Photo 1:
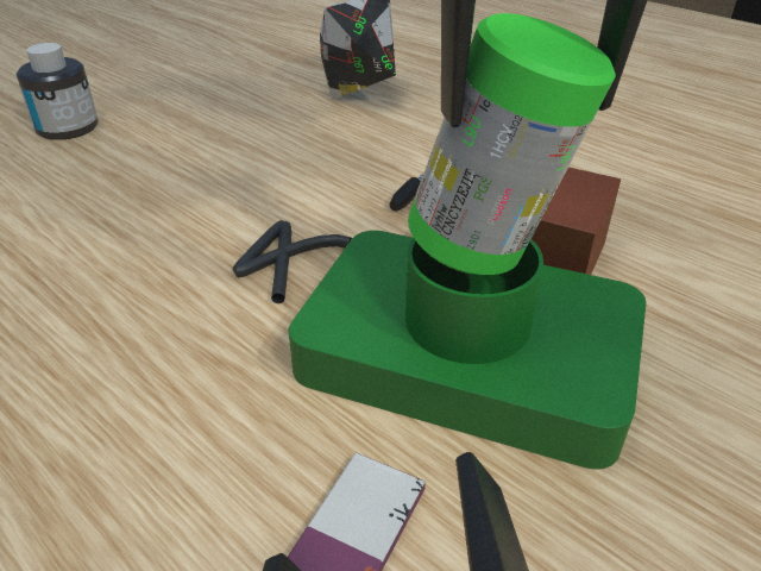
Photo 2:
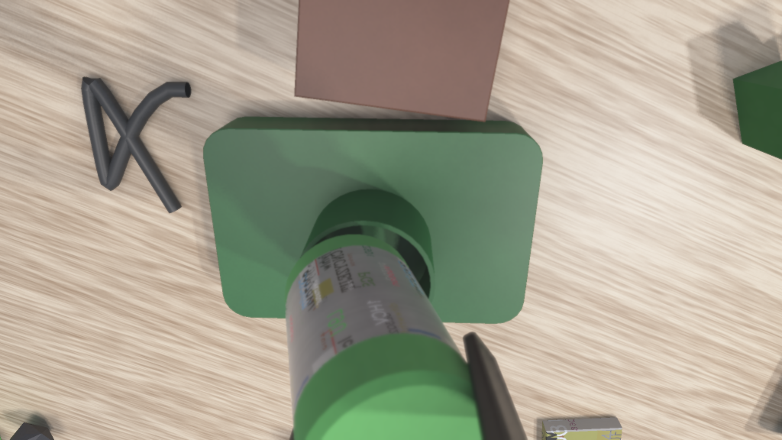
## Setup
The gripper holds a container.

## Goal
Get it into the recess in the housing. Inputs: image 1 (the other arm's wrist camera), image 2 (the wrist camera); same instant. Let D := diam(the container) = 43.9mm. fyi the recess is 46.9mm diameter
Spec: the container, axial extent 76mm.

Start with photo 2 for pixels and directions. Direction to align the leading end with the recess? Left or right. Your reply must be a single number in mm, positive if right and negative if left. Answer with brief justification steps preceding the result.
Leading end at (348, 290), recess at (365, 285)
Gap along the axis ≈ 5.4 mm
Pushed straight in, it lands at (350, 283)
Its miss has a component of 14.8 px left
Scale that way ≈ 2.8 px/mm
Offset = 14.8 / 2.8 = 5.3 mm
Answer: 5.3

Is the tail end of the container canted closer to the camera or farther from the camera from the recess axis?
closer

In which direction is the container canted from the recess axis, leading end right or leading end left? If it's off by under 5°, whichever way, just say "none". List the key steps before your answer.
Leading end at (348, 290)
50 mm back along its center line: (378, 384)
If it were straight, that would be at (327, 394)
The difference has a component of 48.8 px right
At about 3.93 px/mm, that's 48.8 / 3.93 = 12.4 mm
Its tail end leans asin(12.4 / 50) = 14° that way, so its leading end points left
Answer: left
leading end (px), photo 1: (463, 238)
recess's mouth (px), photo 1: (475, 254)
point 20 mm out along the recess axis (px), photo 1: (480, 208)
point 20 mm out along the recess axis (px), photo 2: (360, 317)
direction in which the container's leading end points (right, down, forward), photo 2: [-0.23, -0.34, 0.91]
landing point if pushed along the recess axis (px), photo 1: (461, 250)
